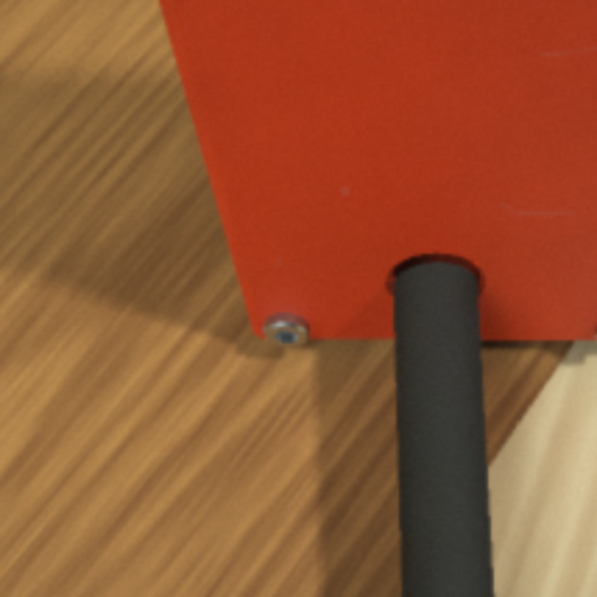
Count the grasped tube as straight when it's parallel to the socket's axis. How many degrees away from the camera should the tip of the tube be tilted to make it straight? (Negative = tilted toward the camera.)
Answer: 2°
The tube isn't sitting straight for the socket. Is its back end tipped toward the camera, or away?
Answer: Away
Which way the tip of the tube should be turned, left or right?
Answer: It should be turned to the right.
